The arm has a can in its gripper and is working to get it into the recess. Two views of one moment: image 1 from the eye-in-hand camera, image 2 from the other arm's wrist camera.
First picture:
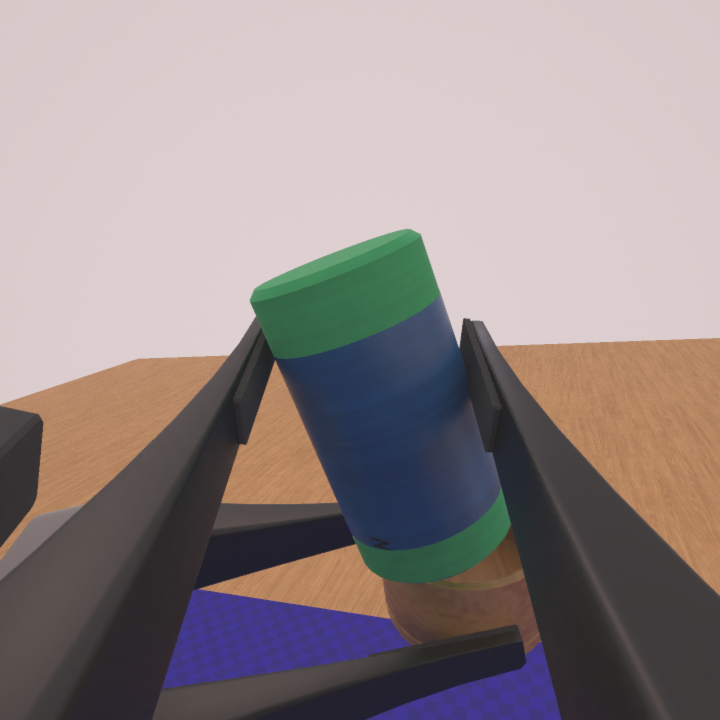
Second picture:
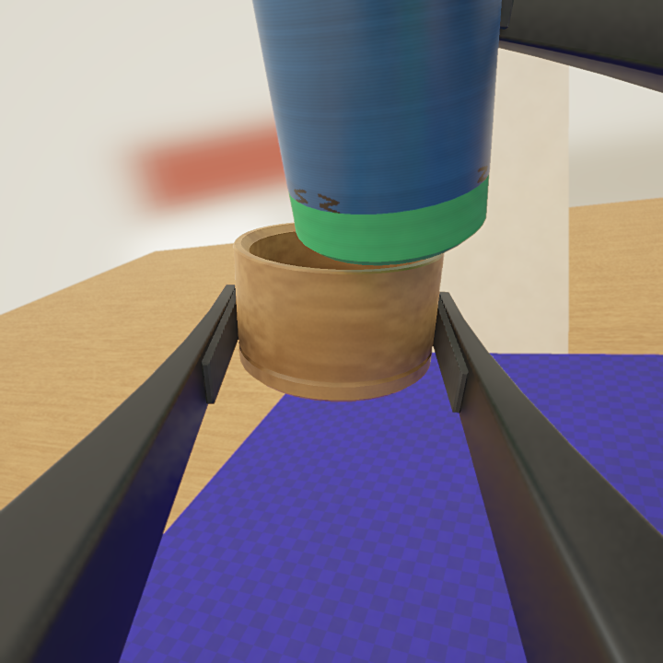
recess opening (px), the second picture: (338, 241)
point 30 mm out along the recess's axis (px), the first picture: (458, 435)
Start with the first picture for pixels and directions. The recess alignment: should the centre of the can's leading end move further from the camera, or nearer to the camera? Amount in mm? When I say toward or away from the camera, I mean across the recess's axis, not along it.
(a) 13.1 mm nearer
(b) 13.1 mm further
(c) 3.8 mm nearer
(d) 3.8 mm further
b
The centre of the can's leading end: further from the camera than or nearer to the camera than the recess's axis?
nearer
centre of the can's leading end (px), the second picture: (388, 222)
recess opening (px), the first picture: (462, 517)
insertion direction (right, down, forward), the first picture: [0.13, 0.90, 0.42]
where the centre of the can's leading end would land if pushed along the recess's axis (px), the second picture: (386, 252)
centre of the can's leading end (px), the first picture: (436, 530)
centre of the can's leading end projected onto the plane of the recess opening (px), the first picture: (437, 549)
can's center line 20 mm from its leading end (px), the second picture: (383, 135)
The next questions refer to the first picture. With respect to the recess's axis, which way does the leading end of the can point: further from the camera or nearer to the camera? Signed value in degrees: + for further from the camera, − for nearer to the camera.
-7
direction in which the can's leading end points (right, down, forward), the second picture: [0.13, 0.79, 0.60]
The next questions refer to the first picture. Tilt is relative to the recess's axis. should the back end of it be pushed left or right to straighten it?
right
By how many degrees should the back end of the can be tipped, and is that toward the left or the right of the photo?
14°, toward the right.
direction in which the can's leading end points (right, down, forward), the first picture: [0.35, 0.90, 0.26]
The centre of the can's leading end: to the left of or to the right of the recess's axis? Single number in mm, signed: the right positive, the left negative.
-8.0
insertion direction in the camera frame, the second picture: [-0.03, 0.91, 0.41]
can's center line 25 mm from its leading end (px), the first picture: (407, 455)
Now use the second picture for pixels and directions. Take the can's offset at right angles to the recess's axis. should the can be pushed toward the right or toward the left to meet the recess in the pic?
toward the left
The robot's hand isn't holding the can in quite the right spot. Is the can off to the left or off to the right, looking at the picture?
It's off to the right.
